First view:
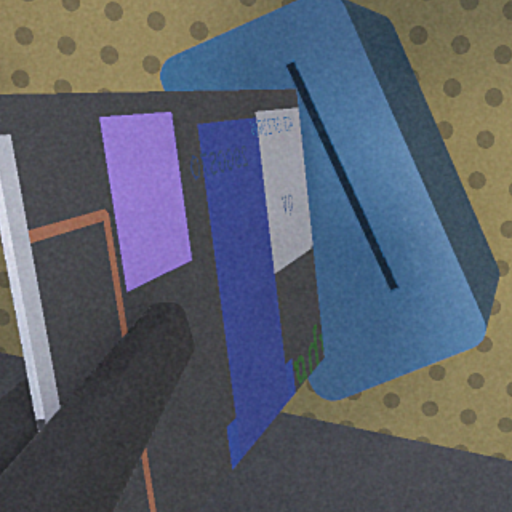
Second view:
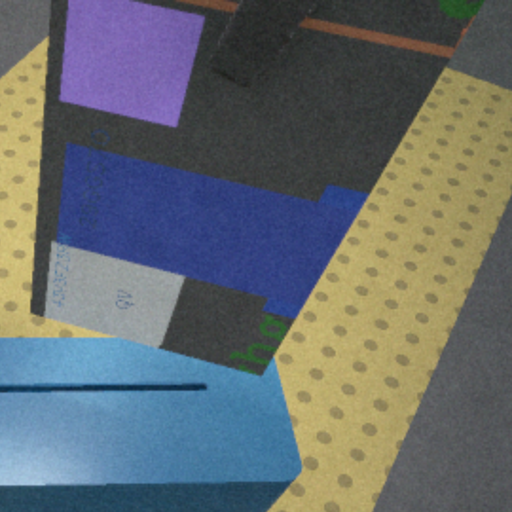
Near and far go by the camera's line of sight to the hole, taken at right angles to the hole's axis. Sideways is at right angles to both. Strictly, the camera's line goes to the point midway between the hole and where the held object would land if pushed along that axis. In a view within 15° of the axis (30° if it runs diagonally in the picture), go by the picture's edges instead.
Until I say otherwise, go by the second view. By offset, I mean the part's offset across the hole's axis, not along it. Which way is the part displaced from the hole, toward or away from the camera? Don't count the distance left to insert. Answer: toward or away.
toward

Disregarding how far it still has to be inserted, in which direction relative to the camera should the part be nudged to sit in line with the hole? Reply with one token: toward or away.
away

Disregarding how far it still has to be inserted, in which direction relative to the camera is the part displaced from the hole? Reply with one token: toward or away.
toward

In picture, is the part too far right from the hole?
Yes

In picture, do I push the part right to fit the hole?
No

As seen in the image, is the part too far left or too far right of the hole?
Too far right

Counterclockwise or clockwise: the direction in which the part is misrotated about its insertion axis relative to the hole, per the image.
clockwise

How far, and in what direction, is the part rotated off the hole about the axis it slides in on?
20 degrees clockwise
